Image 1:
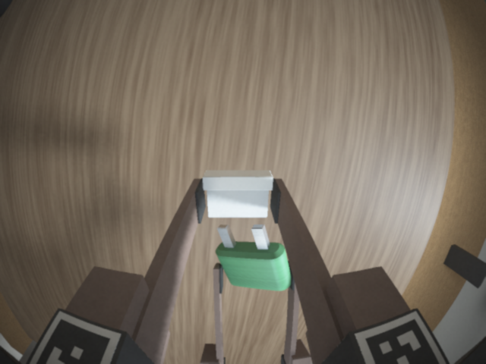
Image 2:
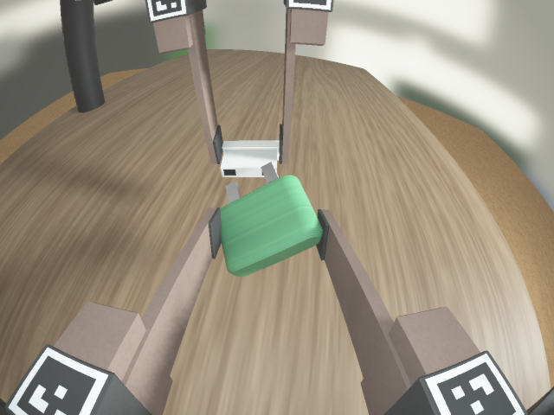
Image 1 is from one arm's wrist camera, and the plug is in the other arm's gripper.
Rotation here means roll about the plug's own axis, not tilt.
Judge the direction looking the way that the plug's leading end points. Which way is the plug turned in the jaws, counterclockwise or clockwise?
counterclockwise

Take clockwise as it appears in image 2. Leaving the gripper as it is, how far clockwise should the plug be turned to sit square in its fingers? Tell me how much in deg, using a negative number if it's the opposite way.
24

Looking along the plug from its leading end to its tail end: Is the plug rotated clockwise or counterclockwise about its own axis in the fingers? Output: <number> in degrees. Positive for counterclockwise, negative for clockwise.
-24

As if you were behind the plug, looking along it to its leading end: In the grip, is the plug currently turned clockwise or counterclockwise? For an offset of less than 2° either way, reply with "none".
counterclockwise
